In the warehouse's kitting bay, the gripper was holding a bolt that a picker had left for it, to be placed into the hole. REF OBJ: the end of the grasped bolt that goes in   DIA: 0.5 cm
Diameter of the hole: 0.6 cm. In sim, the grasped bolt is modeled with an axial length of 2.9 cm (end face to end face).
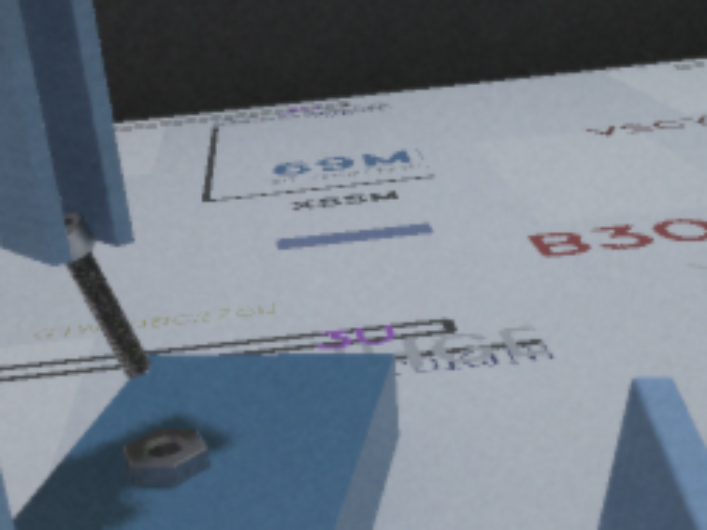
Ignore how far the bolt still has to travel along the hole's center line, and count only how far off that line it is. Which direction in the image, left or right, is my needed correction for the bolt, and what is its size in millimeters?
Right, 2.0 mm

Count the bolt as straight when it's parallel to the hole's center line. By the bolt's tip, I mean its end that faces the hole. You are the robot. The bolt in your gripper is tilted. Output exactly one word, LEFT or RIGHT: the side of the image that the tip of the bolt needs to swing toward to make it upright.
LEFT

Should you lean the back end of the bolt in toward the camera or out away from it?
away

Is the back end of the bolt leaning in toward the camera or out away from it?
toward

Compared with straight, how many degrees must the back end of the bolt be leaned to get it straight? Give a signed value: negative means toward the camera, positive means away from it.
+8°

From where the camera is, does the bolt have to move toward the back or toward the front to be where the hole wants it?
front
